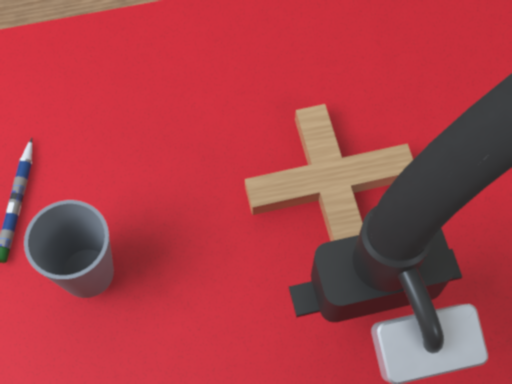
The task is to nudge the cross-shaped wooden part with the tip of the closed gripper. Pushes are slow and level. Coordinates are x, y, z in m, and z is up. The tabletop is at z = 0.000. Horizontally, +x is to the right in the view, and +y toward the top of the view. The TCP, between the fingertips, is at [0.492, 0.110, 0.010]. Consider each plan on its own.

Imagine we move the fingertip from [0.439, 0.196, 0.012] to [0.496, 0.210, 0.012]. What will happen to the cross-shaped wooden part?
It slides, and turns counterclockwise by about 25° (seen from above).

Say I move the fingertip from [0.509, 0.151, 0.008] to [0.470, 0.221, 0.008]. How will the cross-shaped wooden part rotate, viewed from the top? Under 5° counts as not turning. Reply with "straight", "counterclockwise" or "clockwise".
clockwise

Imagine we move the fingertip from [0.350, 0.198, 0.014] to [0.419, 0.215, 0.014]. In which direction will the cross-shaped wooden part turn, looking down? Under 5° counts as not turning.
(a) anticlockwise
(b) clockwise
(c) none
c

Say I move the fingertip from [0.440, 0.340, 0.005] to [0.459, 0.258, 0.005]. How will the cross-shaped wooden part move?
It slides along with almost no turn.

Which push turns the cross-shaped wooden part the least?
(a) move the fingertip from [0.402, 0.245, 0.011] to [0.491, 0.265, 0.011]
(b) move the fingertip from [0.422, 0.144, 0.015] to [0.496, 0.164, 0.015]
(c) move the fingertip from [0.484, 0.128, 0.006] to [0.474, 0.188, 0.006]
(c)
